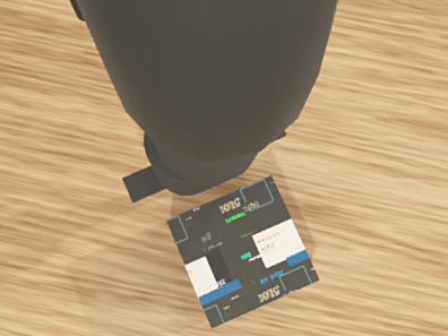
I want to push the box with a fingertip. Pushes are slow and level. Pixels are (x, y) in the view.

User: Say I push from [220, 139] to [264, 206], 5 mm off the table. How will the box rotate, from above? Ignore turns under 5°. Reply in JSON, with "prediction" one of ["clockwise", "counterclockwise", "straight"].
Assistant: {"prediction": "clockwise"}

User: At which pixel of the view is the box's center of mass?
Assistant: [239, 250]

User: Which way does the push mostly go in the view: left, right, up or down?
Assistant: down
